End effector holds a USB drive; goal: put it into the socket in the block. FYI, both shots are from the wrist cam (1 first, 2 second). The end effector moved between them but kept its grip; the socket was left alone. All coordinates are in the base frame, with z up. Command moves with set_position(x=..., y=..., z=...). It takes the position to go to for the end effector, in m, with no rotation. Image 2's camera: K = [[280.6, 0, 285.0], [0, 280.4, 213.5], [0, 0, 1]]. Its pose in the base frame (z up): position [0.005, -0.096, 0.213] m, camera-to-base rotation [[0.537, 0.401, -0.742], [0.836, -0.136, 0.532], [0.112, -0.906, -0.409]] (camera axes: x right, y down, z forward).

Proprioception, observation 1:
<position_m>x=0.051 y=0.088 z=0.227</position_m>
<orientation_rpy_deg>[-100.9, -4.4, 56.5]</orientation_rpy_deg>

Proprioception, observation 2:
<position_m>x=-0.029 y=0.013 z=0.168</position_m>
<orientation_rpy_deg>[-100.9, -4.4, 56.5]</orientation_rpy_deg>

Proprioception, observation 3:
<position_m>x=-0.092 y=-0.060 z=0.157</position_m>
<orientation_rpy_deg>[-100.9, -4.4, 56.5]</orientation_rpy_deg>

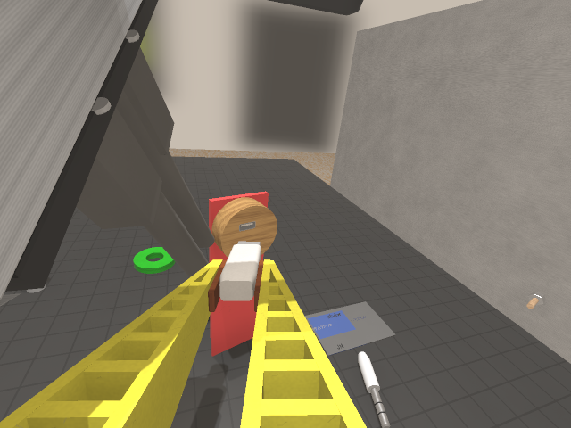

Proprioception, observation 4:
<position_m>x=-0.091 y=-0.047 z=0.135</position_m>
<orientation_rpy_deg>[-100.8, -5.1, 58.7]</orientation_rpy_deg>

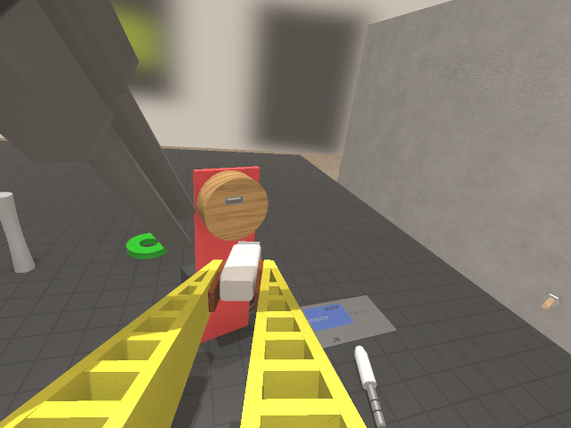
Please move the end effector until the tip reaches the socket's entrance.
set_position(x=-0.132, y=-0.039, z=0.145)
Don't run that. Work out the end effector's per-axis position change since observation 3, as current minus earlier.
x=0.001 y=0.013 z=-0.022
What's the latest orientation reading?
[-100.8, -5.1, 58.7]
